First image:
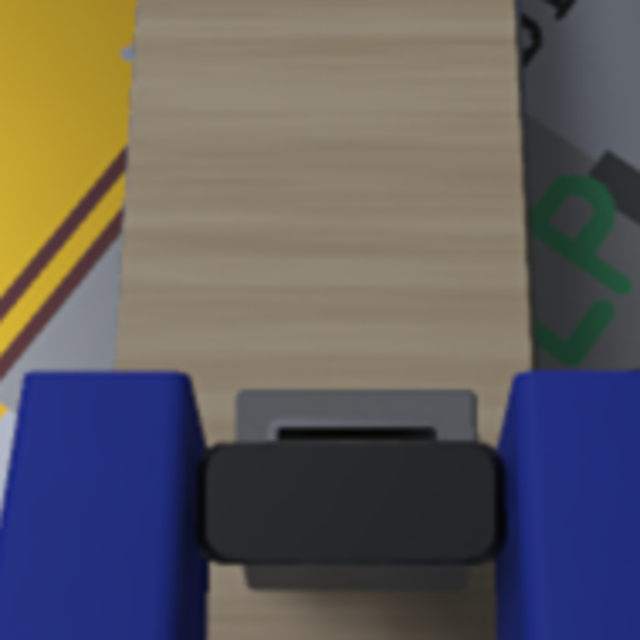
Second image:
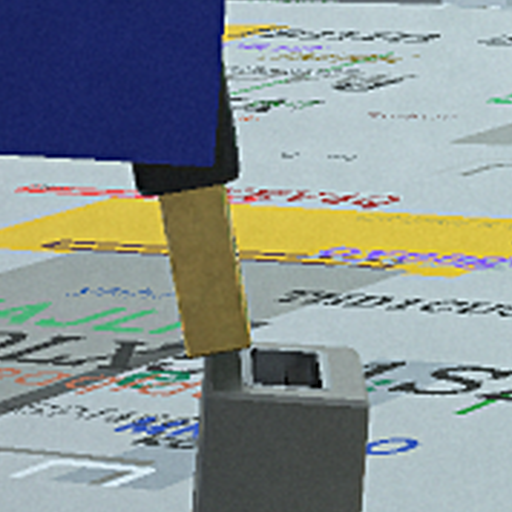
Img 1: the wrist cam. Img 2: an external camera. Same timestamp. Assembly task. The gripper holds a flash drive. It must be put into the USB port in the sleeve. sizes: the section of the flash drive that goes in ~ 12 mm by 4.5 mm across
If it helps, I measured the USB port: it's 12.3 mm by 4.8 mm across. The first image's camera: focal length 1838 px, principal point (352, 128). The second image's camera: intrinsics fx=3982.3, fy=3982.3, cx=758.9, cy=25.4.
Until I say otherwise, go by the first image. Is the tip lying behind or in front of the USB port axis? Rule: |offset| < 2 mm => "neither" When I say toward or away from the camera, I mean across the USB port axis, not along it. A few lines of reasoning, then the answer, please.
The first image: tip at (354, 513), USB port at (356, 457)
The second image: tip at (219, 338), USB port at (285, 368)
Let g be the gap along the axis, d the offset away from the first image's camera, and s the offset to the right in the first image
s ≈ -0.1 mm
In the first image it looks -4.1 mm out along the axis: 0.29 g + 0.96 d = -4.1
In the second image it looks 1.8 mm out along the axis: 0.98 g + 0.01 d - 0.2 s = 1.8
Solving: g = 1.9 mm, d = -4.8 mm
=> in front

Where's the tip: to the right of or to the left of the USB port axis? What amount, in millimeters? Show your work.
Tip at (354, 513), USB port at (356, 457)
Gap along the axis ≈ 1.8 mm
Pushed straight in, it lands at (354, 519)
Its miss has a component of 1.7 px to the left
Scale that way ≈ 13.26 px/mm
Offset = 1.7 / 13.26 = 0.1 mm
=> 0.1 mm left

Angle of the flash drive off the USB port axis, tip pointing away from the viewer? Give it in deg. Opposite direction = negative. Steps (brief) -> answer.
If it were straight, the flash drive would be seen about 15° from end-on
It's seen about 1° from end-on
Its back end leans 15 - 1 = 14° toward the viewer, so its tip points away from the viewer
=> +14

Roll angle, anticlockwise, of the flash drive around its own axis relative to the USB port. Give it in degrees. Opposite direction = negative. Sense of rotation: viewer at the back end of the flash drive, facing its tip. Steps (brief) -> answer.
Across its tip, its midline runs from (273, 513) to (435, 513)
Matched to the USB port, that would run from (273, 513) to (435, 513)
So it's rolled about 0°
=> 0

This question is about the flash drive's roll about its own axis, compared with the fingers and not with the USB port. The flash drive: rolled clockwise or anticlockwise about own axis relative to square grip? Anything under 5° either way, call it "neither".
neither
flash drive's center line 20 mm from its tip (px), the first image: (352, 506)
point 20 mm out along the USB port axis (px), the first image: (357, 368)
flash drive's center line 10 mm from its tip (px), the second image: (194, 199)
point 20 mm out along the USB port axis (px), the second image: (308, 87)
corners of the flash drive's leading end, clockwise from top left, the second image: (187, 327), (249, 316), (252, 348), (187, 360)
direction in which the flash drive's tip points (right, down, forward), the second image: [0.15, 0.98, 0.14]
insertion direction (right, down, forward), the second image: [-0.09, 0.99, 0.11]
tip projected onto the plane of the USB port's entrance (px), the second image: (217, 364)

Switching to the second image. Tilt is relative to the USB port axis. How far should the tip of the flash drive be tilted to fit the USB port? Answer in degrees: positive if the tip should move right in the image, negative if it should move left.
-14°

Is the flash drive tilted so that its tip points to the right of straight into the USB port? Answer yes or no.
yes
